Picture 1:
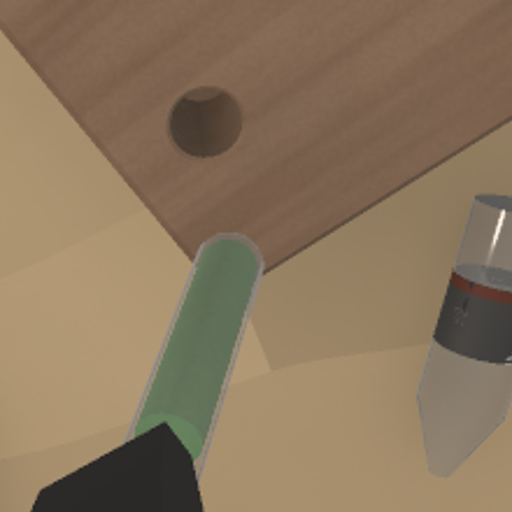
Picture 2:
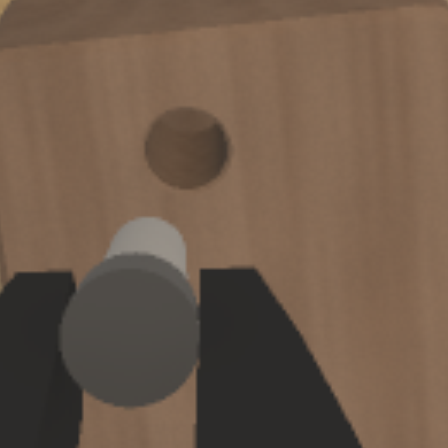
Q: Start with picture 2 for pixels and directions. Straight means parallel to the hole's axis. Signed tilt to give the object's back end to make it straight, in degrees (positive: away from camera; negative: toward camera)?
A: +16°
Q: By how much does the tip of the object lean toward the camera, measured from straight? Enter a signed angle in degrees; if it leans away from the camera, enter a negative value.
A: -16°
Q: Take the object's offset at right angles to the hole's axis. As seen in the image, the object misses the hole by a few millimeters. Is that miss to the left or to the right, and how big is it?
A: To the left, 3.7 mm
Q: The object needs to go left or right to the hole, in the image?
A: Right
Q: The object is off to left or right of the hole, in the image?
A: Left
